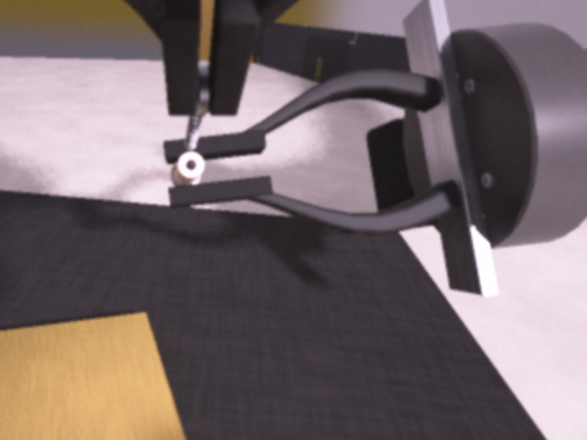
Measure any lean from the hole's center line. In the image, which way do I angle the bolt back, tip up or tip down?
Tip up
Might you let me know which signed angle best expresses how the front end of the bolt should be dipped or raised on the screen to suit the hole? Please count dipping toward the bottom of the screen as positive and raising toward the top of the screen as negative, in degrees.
-11°
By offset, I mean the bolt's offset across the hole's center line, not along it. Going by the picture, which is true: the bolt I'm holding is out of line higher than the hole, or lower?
higher
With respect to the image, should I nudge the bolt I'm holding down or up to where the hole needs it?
down
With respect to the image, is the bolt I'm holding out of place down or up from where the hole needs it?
up
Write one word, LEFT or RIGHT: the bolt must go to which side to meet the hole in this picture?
RIGHT
